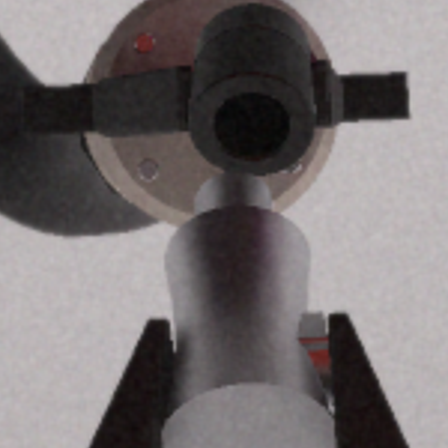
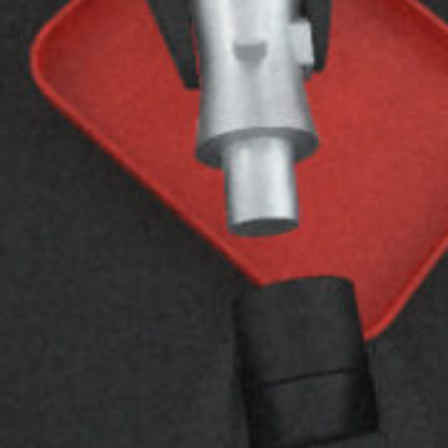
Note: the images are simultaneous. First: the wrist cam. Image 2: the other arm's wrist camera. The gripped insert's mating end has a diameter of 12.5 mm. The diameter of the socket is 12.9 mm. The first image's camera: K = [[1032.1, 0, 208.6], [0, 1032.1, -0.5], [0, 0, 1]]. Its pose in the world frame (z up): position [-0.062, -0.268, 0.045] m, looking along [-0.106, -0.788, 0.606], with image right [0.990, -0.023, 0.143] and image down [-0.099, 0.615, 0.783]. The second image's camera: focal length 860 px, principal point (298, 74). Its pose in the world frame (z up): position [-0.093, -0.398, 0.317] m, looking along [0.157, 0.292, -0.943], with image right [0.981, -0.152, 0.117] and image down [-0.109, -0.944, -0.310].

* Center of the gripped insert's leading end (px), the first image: (233, 200)
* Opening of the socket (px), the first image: (251, 127)
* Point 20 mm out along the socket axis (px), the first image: (250, 205)
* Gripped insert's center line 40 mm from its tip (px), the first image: (246, 408)
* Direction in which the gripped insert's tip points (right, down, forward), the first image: [-0.02, -0.50, 0.87]
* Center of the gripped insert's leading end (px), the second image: (264, 227)
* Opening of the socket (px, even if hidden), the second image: (292, 292)
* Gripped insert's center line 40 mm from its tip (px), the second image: (246, 20)
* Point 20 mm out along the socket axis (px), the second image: (273, 183)
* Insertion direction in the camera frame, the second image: [0.17, 0.88, -0.44]
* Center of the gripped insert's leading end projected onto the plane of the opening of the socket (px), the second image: (273, 286)
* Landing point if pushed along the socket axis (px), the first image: (234, 161)
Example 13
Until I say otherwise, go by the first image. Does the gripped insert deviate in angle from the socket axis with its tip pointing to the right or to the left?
Left
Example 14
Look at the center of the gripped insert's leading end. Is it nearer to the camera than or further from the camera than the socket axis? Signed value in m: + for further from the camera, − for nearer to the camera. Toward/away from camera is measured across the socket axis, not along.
0.007
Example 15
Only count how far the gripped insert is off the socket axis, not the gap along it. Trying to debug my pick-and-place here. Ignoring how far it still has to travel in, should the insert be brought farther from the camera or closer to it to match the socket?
Closer
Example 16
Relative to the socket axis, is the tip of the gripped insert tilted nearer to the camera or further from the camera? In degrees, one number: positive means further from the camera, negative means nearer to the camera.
-1
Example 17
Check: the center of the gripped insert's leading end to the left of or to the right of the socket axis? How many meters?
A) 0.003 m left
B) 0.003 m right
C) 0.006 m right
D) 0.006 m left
A
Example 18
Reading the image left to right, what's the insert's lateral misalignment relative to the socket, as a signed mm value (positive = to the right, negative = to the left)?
-3 mm
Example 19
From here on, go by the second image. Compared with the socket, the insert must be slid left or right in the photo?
Right
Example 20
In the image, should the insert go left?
No
